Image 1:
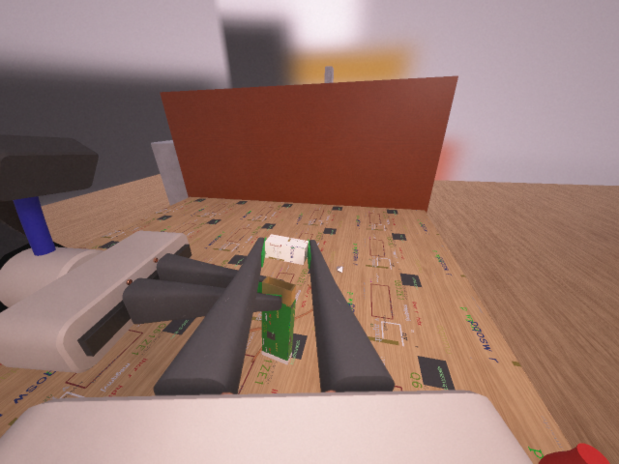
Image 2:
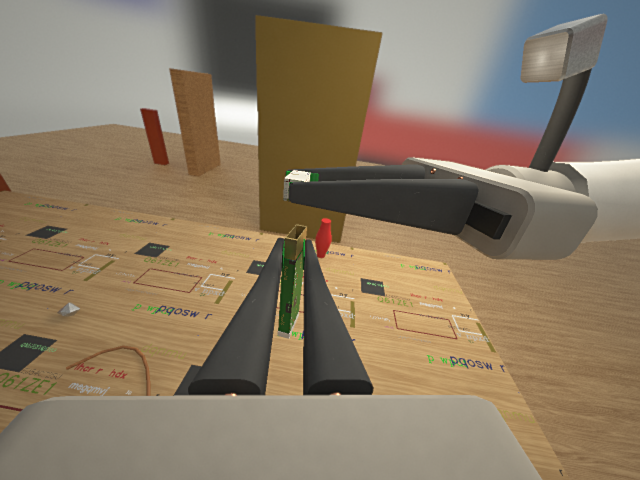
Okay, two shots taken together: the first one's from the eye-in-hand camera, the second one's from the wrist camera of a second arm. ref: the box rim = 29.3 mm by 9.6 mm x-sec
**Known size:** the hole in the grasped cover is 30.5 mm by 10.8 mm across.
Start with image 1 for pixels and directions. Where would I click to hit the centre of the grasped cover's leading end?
[286, 257]
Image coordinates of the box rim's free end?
[279, 283]
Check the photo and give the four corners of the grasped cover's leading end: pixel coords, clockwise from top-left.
[270, 249], [307, 256], [303, 265], [265, 257]
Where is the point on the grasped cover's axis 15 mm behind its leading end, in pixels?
[287, 242]
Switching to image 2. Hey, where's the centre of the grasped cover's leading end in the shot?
[296, 195]
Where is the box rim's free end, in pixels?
[296, 231]
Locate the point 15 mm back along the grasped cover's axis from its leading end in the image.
[298, 176]
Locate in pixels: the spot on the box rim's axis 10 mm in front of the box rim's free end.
[297, 220]
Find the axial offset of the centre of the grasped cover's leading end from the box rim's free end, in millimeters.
27.7 mm
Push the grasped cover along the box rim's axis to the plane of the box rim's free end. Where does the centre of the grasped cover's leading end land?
[294, 228]
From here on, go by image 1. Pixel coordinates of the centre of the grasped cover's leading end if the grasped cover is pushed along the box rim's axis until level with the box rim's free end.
[285, 282]
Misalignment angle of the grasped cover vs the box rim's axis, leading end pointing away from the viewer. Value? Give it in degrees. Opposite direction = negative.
0
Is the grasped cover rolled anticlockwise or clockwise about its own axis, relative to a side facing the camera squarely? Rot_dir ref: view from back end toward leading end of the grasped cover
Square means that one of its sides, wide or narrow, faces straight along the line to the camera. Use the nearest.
clockwise
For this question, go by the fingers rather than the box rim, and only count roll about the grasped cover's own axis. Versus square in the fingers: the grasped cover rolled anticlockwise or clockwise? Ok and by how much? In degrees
clockwise, 16 degrees
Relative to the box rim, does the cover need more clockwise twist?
Yes.
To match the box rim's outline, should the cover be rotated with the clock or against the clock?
with
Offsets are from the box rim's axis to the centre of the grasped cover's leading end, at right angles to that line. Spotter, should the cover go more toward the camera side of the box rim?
Yes
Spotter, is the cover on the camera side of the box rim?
No
